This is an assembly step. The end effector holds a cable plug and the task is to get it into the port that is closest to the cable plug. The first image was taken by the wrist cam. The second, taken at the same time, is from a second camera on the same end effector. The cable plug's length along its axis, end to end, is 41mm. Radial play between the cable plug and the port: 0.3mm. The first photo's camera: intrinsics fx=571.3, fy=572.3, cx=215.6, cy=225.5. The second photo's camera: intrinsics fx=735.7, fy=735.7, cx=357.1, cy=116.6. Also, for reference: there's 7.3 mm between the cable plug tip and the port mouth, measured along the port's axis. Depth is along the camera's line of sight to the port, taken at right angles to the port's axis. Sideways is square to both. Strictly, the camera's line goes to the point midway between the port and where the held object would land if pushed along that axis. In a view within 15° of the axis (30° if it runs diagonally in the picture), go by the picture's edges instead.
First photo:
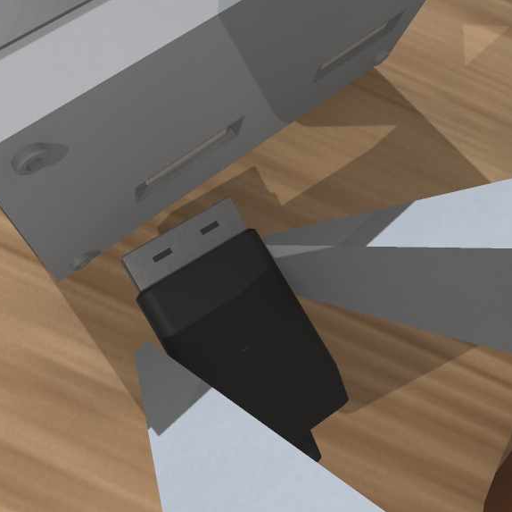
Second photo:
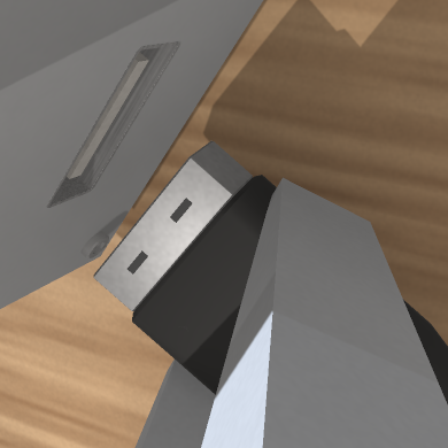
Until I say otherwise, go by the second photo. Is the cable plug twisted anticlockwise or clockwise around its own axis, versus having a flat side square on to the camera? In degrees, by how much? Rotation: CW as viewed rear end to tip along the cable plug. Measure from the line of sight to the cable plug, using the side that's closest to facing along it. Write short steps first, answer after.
Across its tip, its midline runs from (106, 264) to (201, 147)
Square to the camera, that would run from (86, 277) to (212, 143)
So it's rolled about 35° anticlockwise
=> 35° anticlockwise

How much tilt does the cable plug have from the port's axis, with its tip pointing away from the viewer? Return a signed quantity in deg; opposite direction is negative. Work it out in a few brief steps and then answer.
If it were straight, the cable plug would be seen about 74° from end-on
It's seen about 84° from end-on
Its rear end leans 84 - 74 = 10° away from the viewer, so its tip points toward the viewer
=> -10

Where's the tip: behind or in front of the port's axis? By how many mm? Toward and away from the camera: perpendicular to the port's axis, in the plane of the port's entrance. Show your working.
The second photo: tip at (151, 208), port at (113, 125)
The first photo: tip at (174, 228), port at (190, 159)
Let g be the gap along the axis, d the offset away from the second photo's camera, and s the offset downward in the second photo
s ≈ 4.2 mm
In the second photo it looks 10.2 mm out along the axis: 0.93 g + 0.38 d - 0.01 s = 10.2
In the first photo it looks -9.8 mm across the axis (right is positive): -0.78 d - 0.62 s = -9.8
Solving: g = 7.2 mm, d = 9.2 mm
=> 9.2 mm behind
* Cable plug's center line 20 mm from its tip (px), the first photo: (232, 326)
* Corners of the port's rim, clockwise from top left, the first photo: (137, 186), (242, 117), (236, 135), (138, 201)
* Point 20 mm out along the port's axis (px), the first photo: (261, 248)
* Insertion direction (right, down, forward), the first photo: [-0.61, -0.77, 0.17]
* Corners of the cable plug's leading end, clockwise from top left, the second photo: (189, 156), (212, 139), (119, 253), (91, 276)
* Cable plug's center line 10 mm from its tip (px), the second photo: (212, 262)
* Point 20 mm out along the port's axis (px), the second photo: (243, 239)
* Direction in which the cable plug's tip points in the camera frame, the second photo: [-0.75, -0.66, -0.02]
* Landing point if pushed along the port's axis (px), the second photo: (109, 170)
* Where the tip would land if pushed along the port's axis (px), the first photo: (150, 196)

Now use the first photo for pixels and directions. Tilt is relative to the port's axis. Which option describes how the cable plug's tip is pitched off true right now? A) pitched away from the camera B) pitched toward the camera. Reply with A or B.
B

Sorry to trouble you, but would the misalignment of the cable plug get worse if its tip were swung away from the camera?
No
